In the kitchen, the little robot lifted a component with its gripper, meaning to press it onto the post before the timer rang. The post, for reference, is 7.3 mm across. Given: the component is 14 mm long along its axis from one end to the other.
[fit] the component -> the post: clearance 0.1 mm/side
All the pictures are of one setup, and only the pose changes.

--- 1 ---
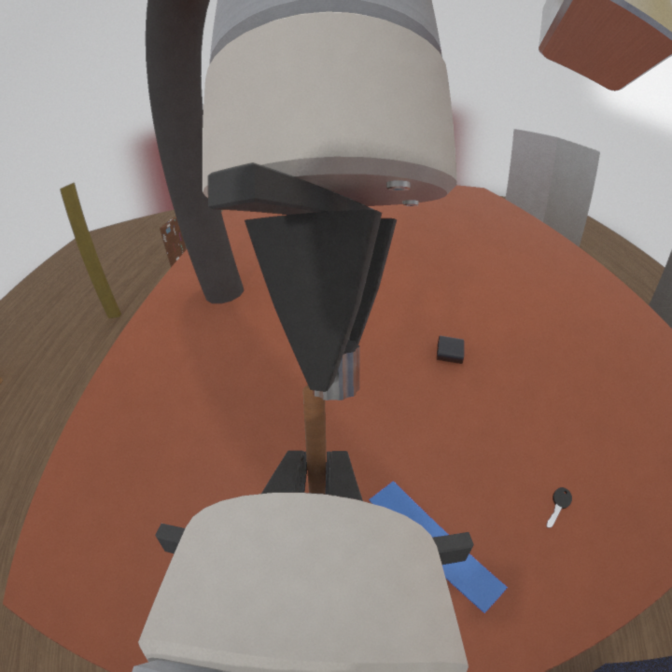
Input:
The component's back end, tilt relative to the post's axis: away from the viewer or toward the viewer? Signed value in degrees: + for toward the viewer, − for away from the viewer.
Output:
+1
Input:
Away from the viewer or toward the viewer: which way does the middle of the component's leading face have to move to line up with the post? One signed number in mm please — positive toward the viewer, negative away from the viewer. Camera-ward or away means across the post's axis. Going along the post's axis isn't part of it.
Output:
-3.1
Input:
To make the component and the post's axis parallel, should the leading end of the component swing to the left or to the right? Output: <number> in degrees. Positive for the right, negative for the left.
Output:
-2
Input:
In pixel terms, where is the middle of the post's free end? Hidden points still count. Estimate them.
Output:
(313, 386)
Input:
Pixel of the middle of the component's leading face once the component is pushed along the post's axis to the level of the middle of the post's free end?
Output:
(335, 390)
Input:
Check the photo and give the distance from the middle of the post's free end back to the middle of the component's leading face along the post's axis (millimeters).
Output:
0.5

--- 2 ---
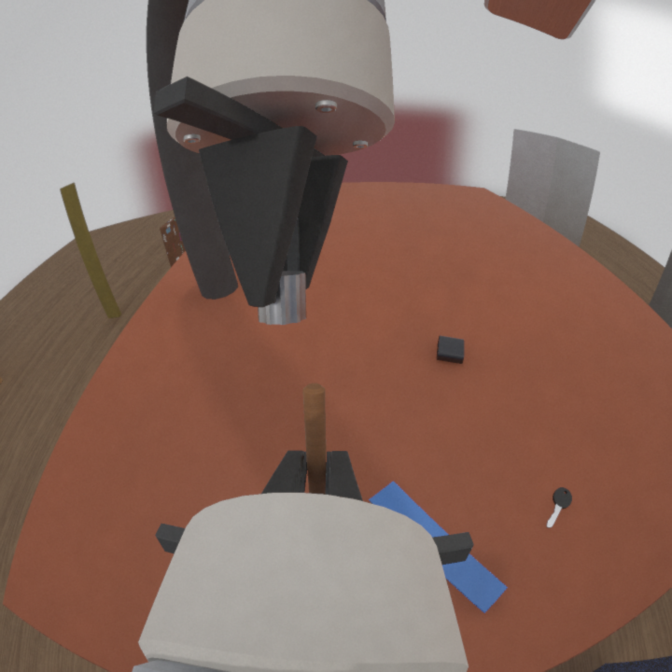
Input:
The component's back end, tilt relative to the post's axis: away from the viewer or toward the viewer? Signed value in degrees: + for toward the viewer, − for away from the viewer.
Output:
+1
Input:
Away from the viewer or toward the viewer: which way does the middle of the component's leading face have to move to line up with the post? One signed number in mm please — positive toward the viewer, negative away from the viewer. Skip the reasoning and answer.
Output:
+4.7
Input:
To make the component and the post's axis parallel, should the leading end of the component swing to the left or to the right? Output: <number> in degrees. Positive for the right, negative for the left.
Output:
0
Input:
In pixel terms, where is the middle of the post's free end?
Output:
(313, 386)
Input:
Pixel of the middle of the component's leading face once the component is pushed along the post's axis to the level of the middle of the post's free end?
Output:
(285, 381)
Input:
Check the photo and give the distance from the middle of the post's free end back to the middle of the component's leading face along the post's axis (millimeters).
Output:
22.0

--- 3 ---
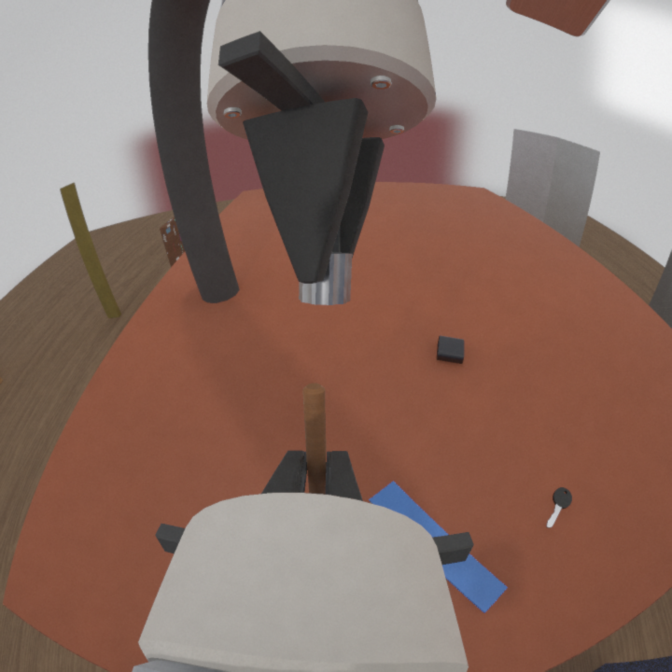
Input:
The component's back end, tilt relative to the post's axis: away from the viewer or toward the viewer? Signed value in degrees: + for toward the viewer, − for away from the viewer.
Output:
+1
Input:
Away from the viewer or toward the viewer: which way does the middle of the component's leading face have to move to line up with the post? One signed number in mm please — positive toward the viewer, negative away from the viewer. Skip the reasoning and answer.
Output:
+0.8
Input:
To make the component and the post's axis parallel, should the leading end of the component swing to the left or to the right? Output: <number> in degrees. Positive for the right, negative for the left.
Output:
+2
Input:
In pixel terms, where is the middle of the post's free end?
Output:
(313, 386)
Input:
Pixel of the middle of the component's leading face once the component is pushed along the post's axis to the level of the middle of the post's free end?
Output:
(325, 384)
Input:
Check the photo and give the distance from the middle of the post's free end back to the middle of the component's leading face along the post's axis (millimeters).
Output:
28.2

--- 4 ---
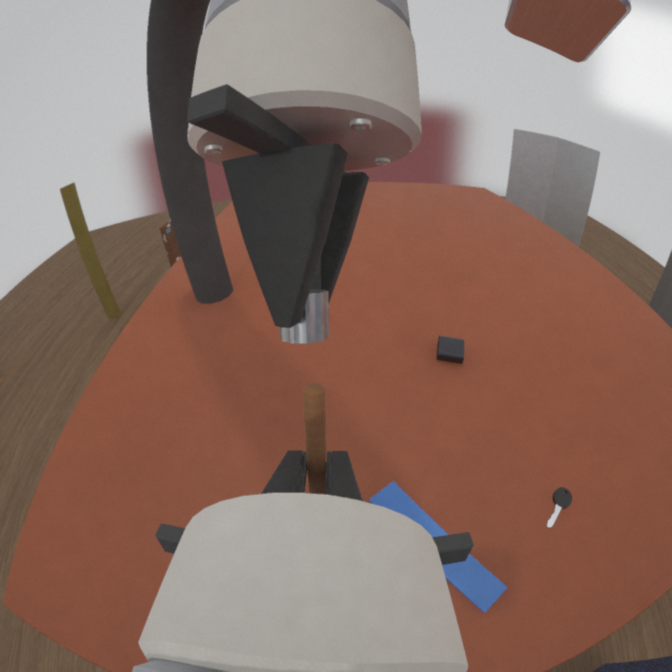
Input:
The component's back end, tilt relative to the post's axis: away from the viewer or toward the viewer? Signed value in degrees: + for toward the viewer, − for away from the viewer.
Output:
-3
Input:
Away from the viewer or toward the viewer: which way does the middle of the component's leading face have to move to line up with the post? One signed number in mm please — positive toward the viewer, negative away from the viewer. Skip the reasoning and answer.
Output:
+1.0
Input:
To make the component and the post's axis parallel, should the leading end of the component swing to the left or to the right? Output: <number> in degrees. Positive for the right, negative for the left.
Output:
-1
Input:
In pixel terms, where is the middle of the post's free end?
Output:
(313, 386)
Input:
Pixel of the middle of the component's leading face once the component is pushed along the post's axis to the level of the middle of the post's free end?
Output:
(306, 385)
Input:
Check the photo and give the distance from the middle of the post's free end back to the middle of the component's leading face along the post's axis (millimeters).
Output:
16.5

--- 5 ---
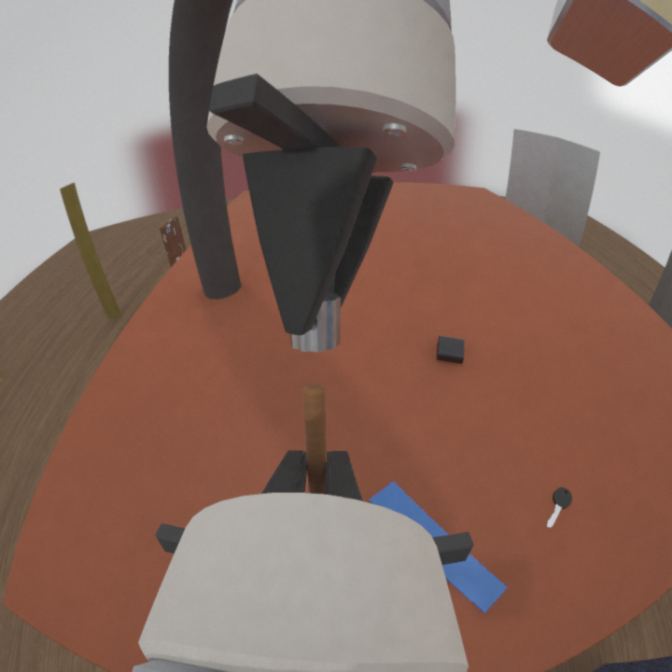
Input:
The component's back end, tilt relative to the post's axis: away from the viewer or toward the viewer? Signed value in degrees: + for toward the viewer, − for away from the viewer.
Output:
+2
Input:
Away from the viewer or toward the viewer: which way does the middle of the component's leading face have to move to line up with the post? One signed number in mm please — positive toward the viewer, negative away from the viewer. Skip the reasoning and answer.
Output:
-1.9
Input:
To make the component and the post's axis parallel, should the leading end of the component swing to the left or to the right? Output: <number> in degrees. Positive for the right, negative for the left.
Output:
0
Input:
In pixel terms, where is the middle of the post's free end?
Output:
(313, 386)
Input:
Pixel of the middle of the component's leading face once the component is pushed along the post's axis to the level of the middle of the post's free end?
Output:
(316, 388)
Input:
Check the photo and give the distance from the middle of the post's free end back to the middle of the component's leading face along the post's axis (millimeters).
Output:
15.5

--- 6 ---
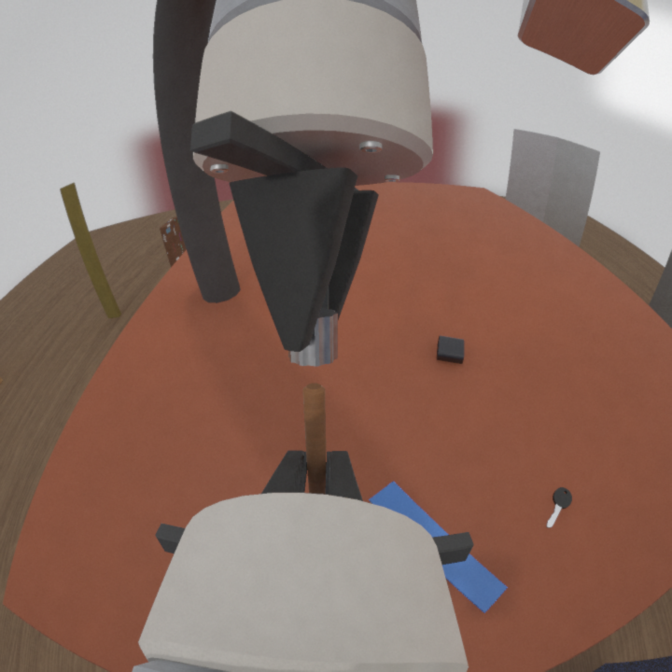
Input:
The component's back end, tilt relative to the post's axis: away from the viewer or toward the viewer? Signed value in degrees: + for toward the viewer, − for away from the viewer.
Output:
0
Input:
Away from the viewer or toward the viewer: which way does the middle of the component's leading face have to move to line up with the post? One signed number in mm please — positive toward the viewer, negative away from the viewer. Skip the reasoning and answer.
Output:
0.0
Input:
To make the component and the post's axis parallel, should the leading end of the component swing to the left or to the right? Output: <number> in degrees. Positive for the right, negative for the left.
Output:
0
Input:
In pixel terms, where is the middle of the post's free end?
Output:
(313, 386)
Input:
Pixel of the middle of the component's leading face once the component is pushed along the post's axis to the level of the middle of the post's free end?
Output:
(313, 386)
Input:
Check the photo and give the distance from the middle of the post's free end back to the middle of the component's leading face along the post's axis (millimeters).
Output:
10.1
